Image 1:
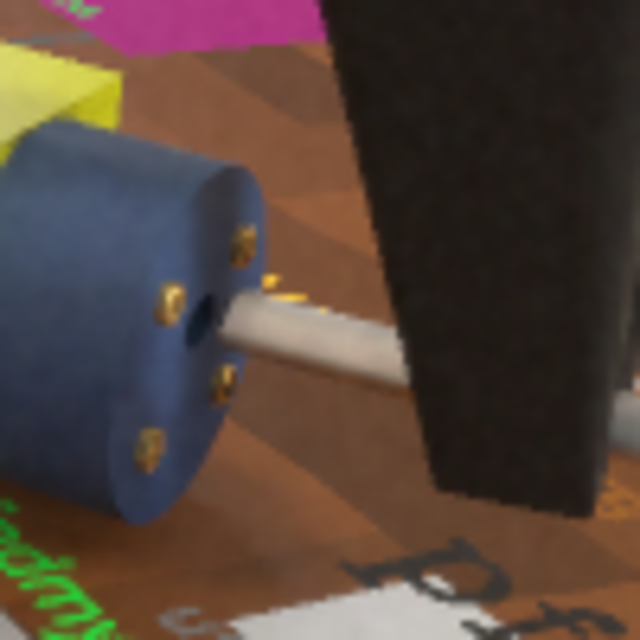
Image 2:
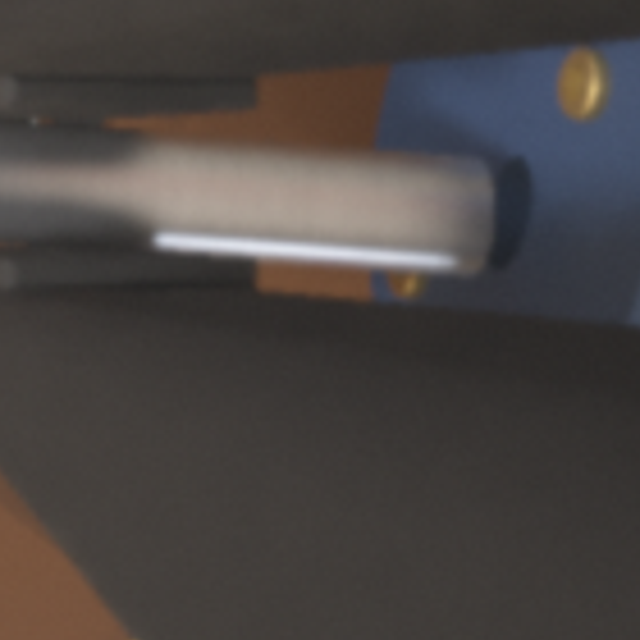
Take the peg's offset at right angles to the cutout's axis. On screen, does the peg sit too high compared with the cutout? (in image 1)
Yes

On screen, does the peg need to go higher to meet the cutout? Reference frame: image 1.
No

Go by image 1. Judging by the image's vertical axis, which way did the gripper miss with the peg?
Up
